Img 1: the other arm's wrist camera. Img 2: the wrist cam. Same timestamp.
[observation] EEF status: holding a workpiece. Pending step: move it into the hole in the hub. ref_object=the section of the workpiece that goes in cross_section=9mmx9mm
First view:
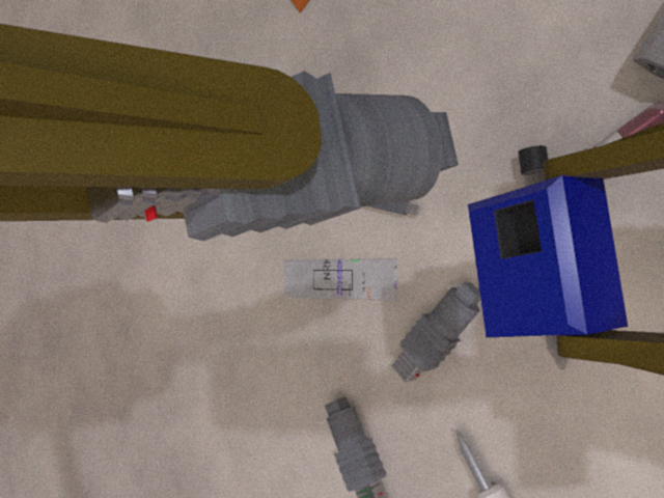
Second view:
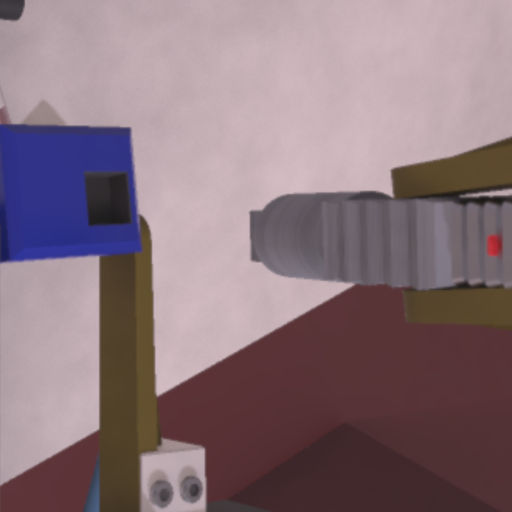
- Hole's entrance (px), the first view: [516, 230]
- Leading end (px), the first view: [433, 146]
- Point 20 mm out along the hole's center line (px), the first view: [446, 231]
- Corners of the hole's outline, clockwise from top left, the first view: [494, 211], [532, 201], [540, 250], [501, 257]
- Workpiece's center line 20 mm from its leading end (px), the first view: [344, 151]
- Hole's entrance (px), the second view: [108, 198]
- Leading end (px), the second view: [269, 234]
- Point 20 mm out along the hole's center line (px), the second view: [171, 185]
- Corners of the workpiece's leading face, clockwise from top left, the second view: [249, 211], [287, 210], [288, 257], [250, 260]
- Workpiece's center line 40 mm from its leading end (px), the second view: [452, 240]
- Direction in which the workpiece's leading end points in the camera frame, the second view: [-0.44, -0.02, 0.90]
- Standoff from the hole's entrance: 30.3 mm
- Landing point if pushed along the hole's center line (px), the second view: [163, 246]
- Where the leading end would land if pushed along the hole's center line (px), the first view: [548, 156]

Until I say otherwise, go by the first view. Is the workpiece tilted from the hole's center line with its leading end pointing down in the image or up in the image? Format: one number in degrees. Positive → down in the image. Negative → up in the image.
-6

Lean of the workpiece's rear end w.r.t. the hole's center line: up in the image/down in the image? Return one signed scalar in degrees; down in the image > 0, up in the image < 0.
6

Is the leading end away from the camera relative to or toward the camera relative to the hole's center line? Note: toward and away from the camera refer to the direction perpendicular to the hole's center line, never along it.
Toward

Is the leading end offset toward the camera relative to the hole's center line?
Yes

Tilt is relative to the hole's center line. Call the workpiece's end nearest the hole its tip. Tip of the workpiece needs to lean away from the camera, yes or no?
No

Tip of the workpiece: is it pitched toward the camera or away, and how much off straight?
Away, 7°

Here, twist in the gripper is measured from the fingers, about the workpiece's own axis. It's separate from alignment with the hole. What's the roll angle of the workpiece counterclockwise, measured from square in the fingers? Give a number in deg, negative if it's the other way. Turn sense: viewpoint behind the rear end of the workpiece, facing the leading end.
0

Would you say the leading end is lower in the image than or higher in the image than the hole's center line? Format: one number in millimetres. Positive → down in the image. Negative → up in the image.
-15.2

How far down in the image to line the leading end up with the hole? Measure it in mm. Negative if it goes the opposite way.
15.2

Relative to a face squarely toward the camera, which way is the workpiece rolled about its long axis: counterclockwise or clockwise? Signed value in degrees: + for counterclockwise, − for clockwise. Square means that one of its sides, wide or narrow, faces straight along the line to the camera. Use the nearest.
15

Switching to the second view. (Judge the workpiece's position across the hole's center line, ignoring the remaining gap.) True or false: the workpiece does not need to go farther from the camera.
True

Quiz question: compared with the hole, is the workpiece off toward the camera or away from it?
Away from it
